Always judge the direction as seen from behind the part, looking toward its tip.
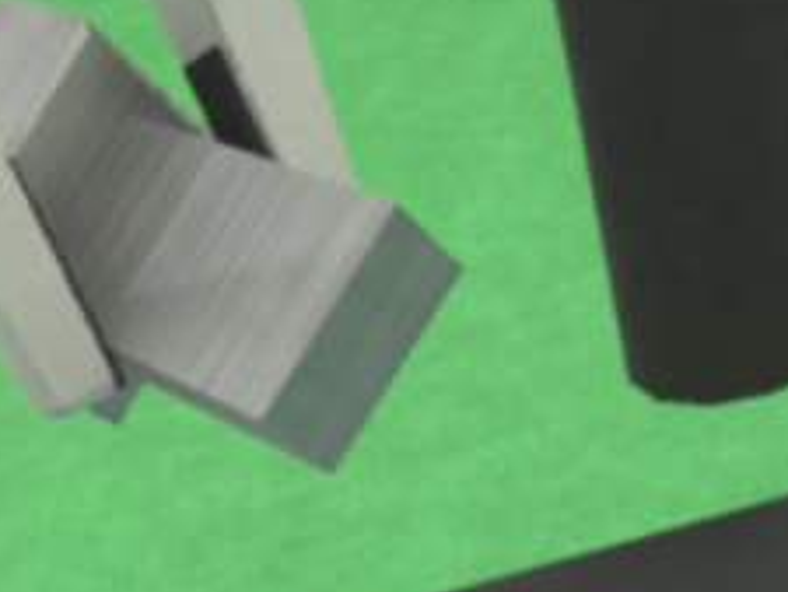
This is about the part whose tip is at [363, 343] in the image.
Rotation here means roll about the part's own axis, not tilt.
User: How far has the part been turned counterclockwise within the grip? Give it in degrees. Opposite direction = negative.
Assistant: -32
